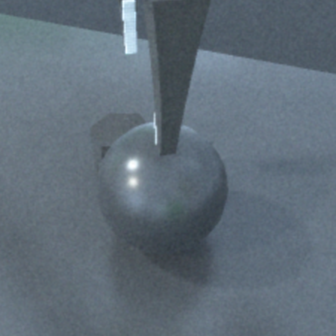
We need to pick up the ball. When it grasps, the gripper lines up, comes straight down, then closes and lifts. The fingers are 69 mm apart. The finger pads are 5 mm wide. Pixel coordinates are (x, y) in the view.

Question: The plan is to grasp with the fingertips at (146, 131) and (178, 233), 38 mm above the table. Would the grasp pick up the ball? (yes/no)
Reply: yes
